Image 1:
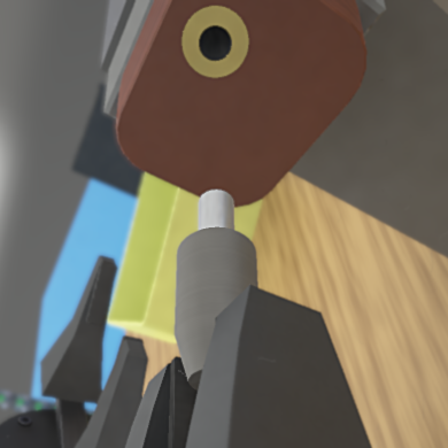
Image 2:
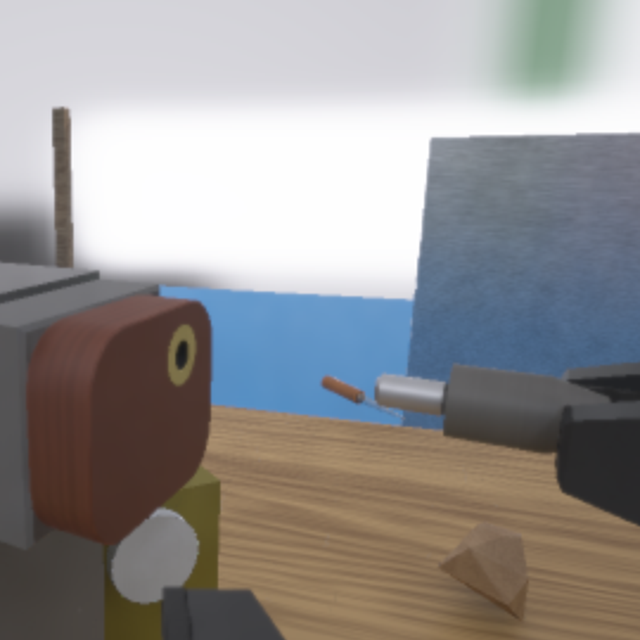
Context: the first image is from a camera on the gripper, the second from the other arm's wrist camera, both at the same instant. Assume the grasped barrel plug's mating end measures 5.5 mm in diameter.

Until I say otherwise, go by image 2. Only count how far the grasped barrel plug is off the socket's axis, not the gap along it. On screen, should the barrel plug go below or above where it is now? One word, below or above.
above

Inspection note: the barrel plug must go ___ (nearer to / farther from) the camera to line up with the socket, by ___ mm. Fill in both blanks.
Farther from, 0.9 mm
